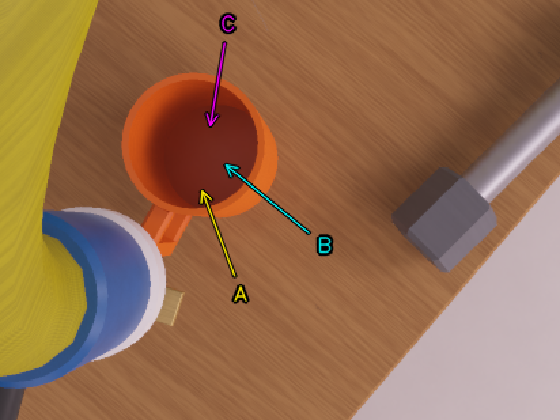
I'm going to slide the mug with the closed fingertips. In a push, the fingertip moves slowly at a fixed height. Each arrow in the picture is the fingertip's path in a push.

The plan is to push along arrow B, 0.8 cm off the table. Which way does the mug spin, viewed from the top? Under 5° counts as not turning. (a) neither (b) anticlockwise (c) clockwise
b
